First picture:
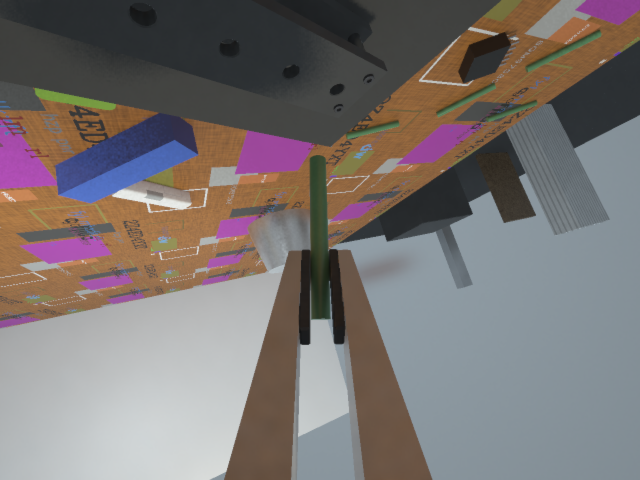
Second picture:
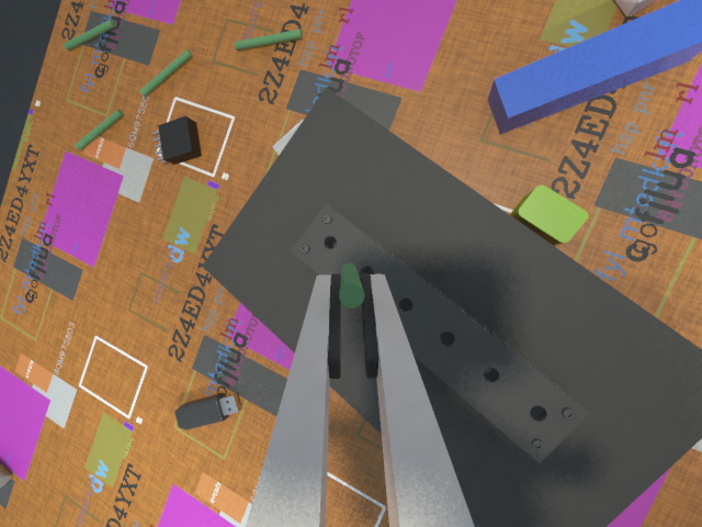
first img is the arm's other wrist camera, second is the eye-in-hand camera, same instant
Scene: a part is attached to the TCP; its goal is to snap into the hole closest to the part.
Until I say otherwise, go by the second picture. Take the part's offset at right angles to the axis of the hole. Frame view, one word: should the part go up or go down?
down

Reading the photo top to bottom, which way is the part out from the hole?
Toward the top

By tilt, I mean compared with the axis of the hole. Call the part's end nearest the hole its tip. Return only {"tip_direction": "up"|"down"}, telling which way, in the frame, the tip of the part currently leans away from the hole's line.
{"tip_direction": "up"}

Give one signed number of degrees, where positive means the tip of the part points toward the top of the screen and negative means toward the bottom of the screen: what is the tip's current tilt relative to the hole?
5.7

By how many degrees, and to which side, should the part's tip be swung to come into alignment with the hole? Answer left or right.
14.8 degrees, right

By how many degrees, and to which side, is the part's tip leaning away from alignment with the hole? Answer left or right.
14.8 degrees, left
